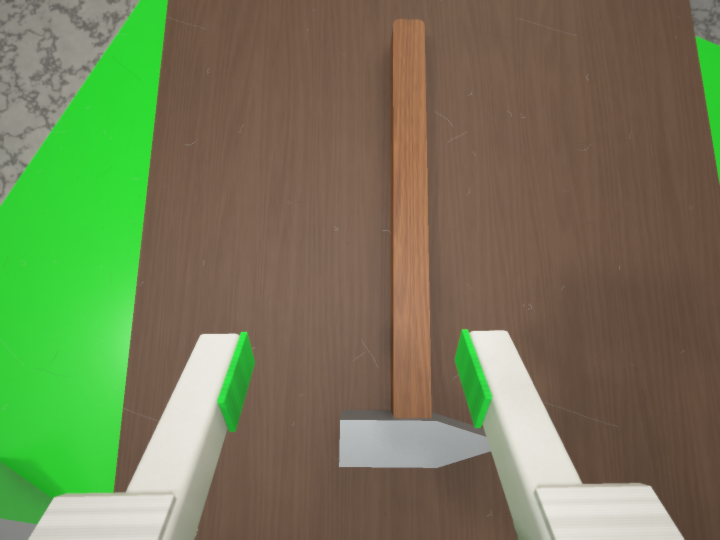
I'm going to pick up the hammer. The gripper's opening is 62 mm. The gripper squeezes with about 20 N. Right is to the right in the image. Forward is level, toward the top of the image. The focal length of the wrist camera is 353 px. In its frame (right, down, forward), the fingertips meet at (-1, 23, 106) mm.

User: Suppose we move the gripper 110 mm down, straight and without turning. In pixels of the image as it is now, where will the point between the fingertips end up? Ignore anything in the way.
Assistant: (355, 336)

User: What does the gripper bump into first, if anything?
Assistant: The hammer

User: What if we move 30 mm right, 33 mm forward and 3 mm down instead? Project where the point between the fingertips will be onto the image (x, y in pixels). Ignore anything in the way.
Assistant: (448, 241)

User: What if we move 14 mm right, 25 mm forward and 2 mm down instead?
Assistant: (398, 266)

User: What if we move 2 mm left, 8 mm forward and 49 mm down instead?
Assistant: (351, 320)

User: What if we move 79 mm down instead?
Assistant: (355, 338)
